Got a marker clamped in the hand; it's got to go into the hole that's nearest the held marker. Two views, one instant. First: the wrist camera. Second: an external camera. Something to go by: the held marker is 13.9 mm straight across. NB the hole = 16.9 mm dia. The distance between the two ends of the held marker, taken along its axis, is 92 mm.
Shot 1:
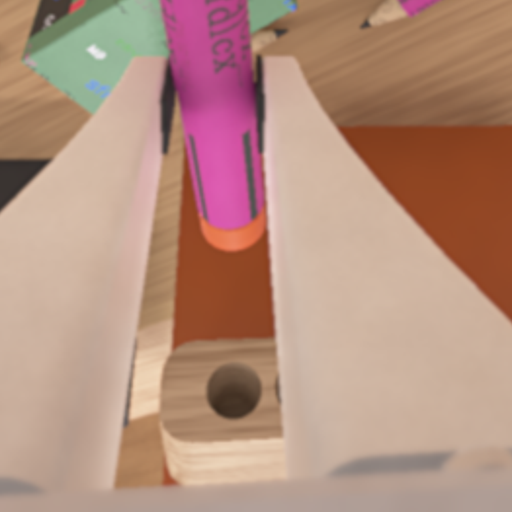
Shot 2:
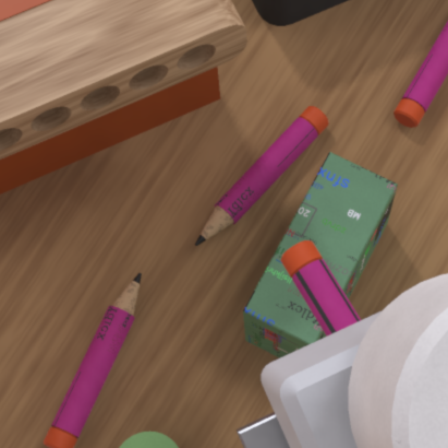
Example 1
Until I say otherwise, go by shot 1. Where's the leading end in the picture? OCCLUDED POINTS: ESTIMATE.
(234, 224)

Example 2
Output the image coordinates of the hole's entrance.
(234, 390)

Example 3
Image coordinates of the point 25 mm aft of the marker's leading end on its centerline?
(224, 153)

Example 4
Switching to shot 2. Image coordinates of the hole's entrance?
(196, 57)

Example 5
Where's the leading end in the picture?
(295, 249)

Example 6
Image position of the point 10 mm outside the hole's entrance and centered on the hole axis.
(206, 77)

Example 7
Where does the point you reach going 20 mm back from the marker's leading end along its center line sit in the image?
(322, 294)

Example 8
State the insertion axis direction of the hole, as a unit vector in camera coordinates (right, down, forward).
[-0.42, -0.85, 0.31]

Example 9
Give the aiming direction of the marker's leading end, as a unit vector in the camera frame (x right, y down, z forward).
[-0.50, -0.82, 0.29]

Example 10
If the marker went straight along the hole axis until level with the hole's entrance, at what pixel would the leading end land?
(198, 56)

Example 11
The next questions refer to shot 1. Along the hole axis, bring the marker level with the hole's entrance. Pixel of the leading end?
(231, 390)

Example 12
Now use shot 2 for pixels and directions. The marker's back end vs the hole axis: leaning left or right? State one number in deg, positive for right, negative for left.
4.7

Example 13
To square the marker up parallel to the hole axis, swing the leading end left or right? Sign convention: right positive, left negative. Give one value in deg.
4.7

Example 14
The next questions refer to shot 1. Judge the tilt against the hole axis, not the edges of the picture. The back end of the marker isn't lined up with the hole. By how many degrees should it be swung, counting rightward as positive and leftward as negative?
+4.8°
